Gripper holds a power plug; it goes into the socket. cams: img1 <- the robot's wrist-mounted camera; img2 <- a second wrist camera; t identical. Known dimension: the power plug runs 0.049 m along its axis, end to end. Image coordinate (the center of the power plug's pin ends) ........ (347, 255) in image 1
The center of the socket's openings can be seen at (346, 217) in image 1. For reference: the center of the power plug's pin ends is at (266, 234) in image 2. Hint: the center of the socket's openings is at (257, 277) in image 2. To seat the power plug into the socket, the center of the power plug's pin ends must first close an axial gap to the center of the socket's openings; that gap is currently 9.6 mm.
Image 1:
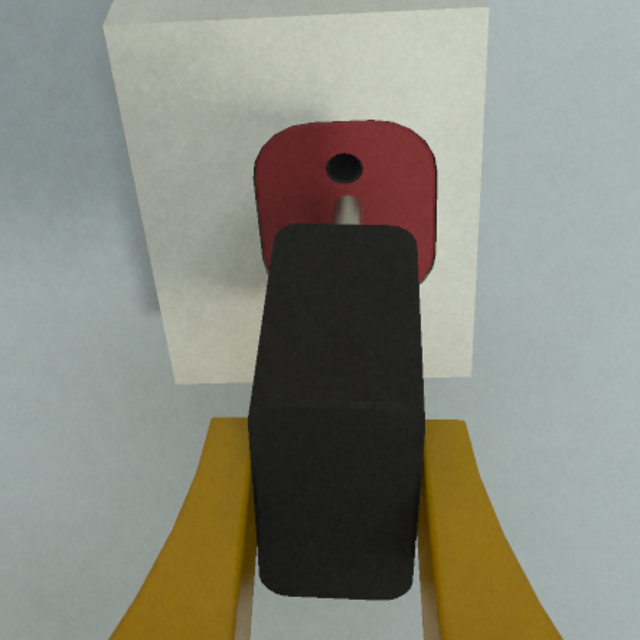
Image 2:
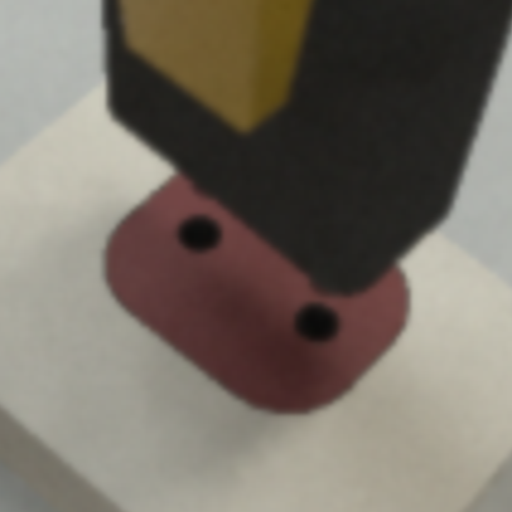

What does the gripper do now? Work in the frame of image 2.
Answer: Twist the power plug 3° counterclockwise, as seen from its back end. Then push it straight in.
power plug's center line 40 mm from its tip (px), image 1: (338, 454)
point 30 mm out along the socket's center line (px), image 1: (347, 344)
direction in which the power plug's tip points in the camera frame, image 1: [0.06, -0.61, 0.79]
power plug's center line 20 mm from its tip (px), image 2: (280, 127)
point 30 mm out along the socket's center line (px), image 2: (282, 120)
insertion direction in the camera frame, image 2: [-0.07, 0.38, 0.92]
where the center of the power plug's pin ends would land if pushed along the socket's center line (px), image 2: (259, 278)
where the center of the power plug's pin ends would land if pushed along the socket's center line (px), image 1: (347, 218)
